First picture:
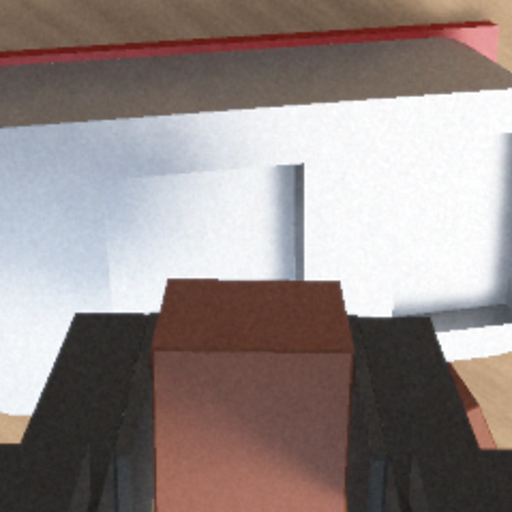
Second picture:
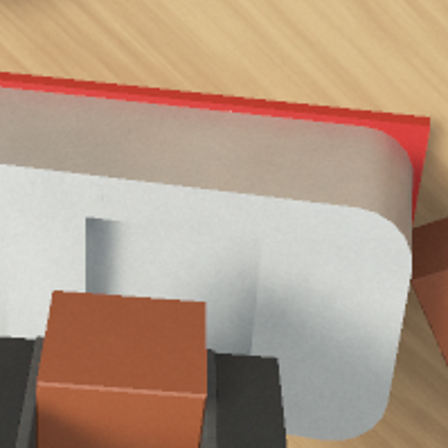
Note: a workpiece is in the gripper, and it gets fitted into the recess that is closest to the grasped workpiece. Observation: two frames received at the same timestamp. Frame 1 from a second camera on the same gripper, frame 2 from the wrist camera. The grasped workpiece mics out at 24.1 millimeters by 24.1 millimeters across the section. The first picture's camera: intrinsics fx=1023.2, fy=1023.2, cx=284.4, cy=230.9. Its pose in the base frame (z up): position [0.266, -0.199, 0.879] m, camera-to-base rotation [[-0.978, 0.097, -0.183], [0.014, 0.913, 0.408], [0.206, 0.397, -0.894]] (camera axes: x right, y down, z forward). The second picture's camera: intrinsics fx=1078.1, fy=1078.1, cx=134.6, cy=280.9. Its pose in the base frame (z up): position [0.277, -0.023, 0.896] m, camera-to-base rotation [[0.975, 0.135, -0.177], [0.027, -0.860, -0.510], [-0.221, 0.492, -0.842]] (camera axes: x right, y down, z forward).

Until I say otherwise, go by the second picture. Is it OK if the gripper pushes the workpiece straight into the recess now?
No. Swing the workpiece's tail end 11 degrees left, pivoting on its leading end. Turn it 3 degrees counterclockwise, as seen from its tail end. Shift the workpiece 3.9 mm right and 3.1 mm to the far side. Then push it straight in.

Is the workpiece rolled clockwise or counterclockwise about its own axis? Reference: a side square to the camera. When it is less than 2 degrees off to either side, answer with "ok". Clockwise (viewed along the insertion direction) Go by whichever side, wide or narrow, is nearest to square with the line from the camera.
ok
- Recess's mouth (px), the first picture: (208, 263)
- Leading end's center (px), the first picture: (252, 356)
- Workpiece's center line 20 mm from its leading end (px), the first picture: (251, 428)
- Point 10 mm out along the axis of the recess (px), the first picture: (217, 291)
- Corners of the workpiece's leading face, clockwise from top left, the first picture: (167, 277), (340, 279), (333, 431), (169, 429)
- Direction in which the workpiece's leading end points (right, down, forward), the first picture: [-0.02, -0.33, 0.94]
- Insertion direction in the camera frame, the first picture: [-0.21, -0.40, 0.89]
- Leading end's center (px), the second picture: (124, 353)
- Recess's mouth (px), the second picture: (168, 304)
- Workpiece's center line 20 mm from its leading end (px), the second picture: (118, 439)
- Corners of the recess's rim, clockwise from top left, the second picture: (85, 216), (262, 239), (247, 387), (85, 362)
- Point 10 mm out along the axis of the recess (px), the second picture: (157, 333)
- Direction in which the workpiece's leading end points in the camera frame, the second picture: [0.04, -0.58, 0.81]
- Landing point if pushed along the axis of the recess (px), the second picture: (154, 283)
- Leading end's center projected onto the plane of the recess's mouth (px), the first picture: (227, 284)
